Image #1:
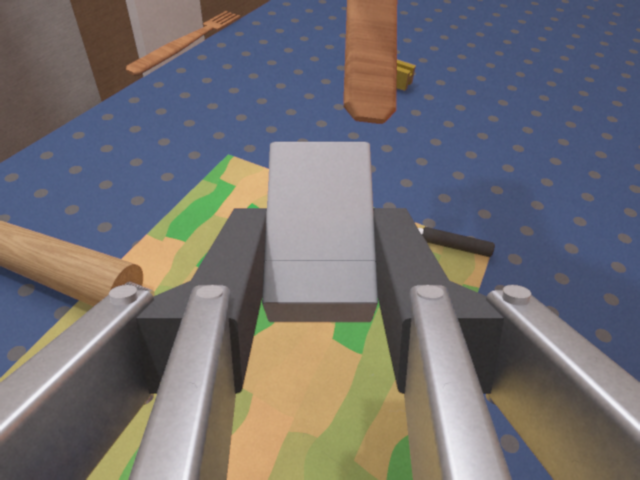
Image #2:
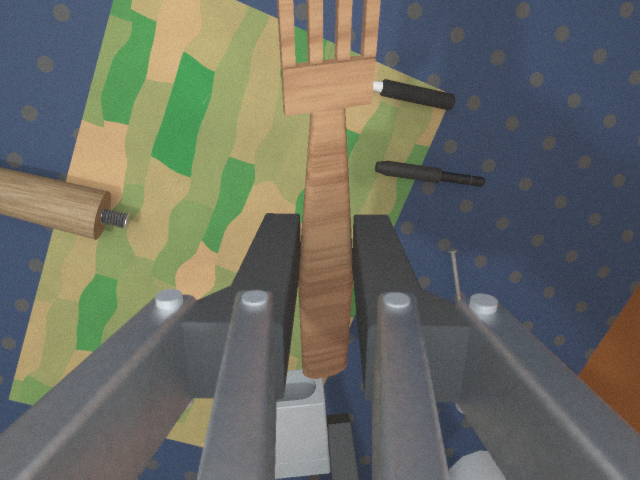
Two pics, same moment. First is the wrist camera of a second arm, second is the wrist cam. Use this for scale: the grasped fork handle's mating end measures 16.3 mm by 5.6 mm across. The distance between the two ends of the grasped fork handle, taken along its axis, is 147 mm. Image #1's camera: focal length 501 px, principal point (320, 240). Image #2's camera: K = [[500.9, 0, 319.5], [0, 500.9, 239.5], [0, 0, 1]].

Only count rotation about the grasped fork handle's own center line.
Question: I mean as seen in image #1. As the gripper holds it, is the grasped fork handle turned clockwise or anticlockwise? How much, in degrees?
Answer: 16° clockwise
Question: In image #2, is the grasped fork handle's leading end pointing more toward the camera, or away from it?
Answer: Away
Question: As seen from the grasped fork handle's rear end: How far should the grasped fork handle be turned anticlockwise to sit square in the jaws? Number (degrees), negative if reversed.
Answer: -16
